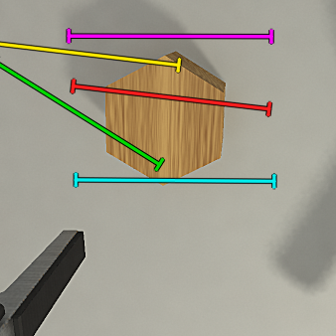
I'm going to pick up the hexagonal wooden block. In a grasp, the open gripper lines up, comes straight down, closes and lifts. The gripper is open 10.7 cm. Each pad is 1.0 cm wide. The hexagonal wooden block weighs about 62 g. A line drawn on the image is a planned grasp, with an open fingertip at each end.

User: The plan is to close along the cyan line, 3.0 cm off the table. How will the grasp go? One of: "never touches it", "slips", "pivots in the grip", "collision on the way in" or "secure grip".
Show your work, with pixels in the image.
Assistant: Open fingertips: (75, 179) and (274, 181)
Way in: clear.
The fingers overlap it by 0.3 cm from their tips.
They meet a corner or a slope.
That's too steep for friction to hold.
Answer: slips
